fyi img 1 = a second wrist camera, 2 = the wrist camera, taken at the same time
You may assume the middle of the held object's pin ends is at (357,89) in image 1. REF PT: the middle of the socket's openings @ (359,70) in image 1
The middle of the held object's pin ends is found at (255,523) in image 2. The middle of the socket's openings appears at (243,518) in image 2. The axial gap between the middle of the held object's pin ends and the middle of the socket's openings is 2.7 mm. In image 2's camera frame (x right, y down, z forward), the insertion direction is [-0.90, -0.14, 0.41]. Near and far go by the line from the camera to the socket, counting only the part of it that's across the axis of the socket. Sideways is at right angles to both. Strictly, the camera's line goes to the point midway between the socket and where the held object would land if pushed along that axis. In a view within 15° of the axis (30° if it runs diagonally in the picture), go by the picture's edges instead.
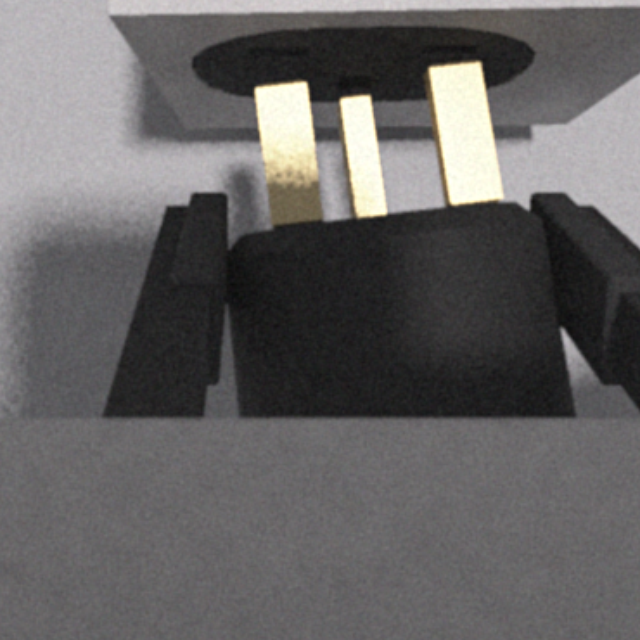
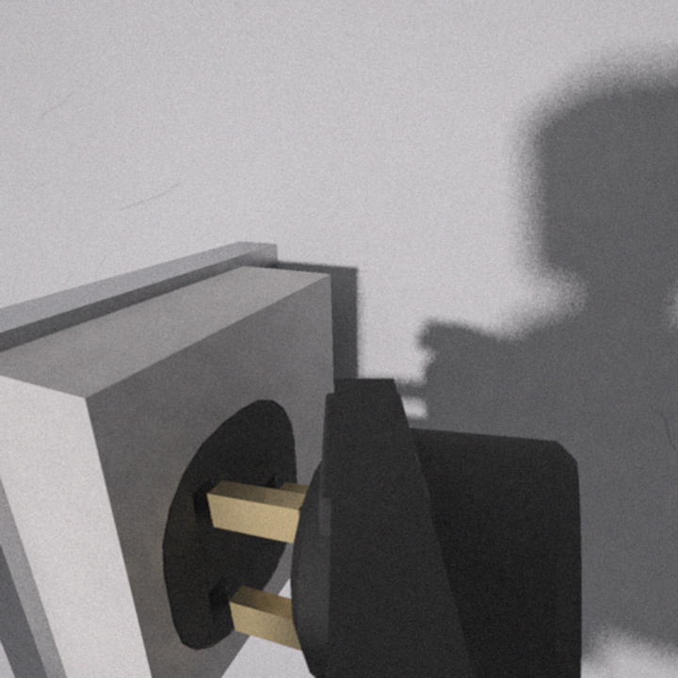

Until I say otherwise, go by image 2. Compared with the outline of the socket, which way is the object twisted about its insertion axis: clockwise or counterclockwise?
It's twisted clockwise.
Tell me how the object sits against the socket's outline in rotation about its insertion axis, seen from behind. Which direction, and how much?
Clockwise, 3 degrees
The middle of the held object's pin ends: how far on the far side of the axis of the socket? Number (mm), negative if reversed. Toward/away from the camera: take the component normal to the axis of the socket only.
0
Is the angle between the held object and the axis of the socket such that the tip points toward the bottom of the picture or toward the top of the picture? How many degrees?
Down, 6°
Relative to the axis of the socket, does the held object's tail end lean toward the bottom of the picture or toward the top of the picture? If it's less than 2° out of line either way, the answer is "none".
Up
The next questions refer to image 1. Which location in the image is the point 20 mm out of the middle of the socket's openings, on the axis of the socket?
(363,216)
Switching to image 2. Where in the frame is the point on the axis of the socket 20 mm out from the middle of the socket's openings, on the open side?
(336,550)
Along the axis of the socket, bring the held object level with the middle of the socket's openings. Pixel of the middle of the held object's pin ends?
(244,519)
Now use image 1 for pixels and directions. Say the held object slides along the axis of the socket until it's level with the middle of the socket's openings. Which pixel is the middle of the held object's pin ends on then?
(356,71)
